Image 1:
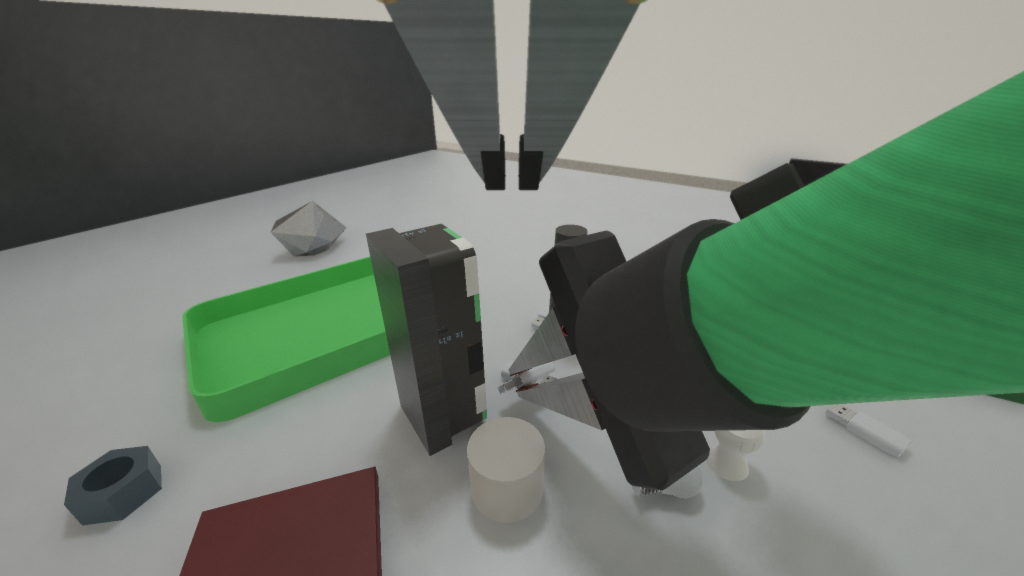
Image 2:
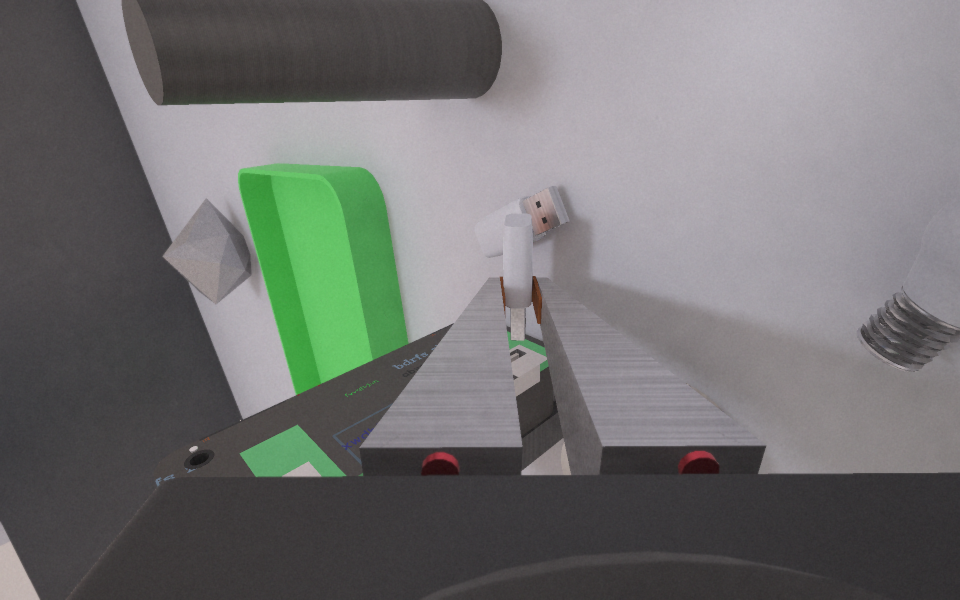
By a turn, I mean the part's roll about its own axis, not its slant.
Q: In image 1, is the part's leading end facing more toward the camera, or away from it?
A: Toward
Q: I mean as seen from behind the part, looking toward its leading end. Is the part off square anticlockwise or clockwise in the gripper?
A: Clockwise
